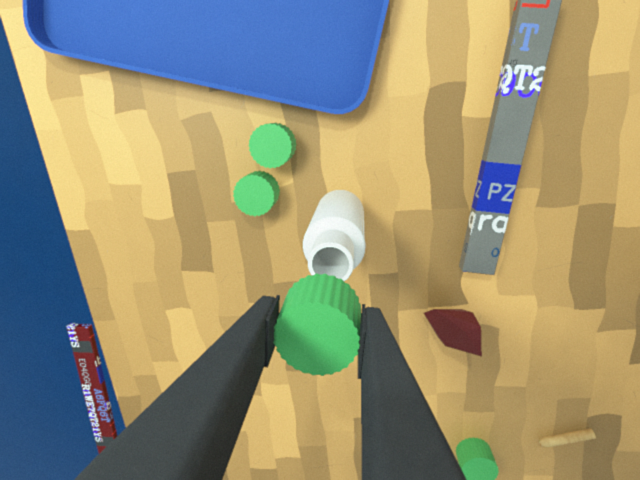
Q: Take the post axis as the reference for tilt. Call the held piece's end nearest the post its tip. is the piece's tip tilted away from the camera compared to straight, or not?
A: no

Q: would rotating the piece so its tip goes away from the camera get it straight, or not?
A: yes

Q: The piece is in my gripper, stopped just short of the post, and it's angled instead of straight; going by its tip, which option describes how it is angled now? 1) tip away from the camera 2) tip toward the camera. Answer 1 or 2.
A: 2
